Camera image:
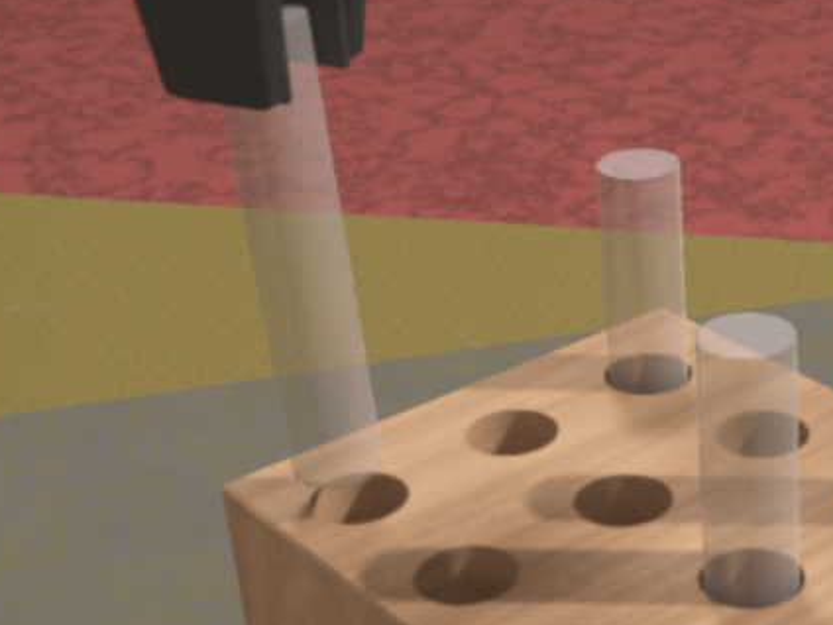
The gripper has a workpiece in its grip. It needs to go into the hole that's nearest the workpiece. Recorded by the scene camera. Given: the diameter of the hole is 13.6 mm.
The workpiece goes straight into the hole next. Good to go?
No. Swing the workpiece's upper end 2° toward the viewer, pivoting on its tip. Shift the workpiece 2.1 mm to the right. Then guide it straight in.
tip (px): (338, 469)
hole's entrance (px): (359, 497)
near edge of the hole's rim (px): (363, 523)
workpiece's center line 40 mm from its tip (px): (287, 190)
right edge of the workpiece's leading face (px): (378, 462)
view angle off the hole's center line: 59°
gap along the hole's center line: 5.1 mm
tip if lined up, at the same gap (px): (354, 465)
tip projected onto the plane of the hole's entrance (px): (343, 502)
